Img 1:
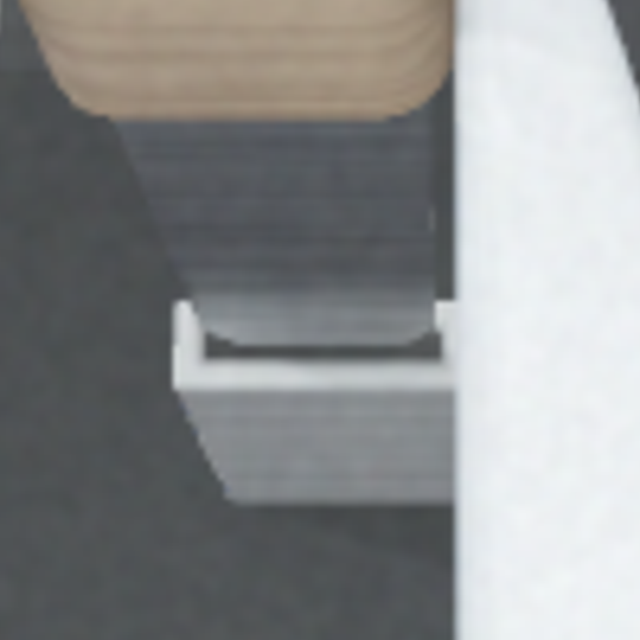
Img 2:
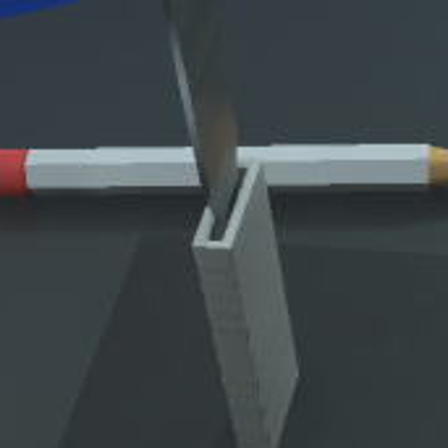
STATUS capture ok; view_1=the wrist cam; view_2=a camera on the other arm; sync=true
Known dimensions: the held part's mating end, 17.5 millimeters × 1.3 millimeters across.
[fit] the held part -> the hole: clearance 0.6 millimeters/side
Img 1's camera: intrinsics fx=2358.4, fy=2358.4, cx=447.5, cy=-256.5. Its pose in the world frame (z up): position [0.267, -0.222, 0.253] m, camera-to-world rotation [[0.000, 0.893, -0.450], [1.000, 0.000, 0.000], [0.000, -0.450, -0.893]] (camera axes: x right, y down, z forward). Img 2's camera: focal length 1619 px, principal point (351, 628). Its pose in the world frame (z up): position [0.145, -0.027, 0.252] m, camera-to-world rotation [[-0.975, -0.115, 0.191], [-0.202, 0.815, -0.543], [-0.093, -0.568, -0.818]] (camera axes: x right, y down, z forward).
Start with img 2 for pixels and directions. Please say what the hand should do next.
It's lined up and straight, so guide it straight in.

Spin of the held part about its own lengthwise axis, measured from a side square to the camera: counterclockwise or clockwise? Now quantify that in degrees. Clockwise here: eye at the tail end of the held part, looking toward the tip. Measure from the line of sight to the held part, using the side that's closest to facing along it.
Clockwise, 21.6°
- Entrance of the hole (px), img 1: (322, 343)
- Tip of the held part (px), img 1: (322, 342)
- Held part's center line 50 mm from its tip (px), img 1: (282, 151)
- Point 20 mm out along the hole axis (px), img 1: (309, 279)
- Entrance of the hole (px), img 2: (227, 201)
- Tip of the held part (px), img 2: (227, 200)
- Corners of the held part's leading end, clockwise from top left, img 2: (234, 176), (238, 177), (220, 224), (217, 224)
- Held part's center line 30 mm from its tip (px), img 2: (197, 48)
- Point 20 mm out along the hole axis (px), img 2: (208, 103)
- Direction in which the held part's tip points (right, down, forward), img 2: [0.09, 0.57, 0.82]
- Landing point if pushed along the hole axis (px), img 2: (227, 201)
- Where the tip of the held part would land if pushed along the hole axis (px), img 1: (322, 343)
